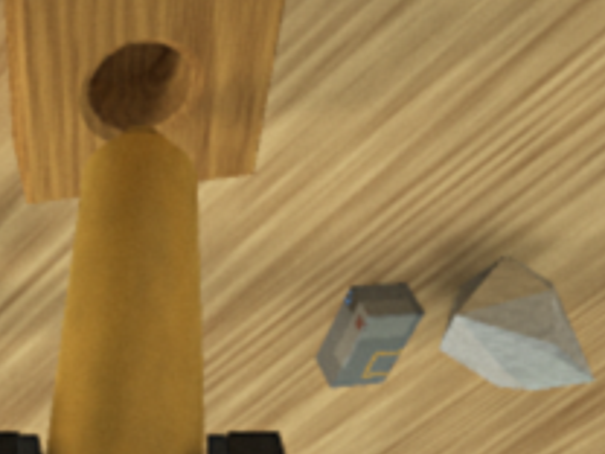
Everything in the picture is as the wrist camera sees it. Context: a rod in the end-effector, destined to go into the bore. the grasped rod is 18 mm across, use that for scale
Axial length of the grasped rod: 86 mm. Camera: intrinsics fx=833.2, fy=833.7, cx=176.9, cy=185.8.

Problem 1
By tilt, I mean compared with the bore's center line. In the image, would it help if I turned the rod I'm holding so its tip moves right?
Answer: No

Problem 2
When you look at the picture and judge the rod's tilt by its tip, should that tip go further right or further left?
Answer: The tip should go further left.

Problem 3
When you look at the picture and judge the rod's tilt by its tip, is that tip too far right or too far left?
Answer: The tip is too far right.

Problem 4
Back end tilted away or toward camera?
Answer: toward

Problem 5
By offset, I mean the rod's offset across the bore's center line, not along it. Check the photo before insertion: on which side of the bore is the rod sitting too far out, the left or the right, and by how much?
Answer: The left, 3 mm

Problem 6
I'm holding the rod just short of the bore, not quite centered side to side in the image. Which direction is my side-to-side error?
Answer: Leftward.

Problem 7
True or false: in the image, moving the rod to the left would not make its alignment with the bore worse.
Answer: False

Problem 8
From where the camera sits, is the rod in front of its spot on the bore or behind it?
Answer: behind

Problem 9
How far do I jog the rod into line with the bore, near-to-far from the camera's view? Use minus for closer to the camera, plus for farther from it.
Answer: -3 mm
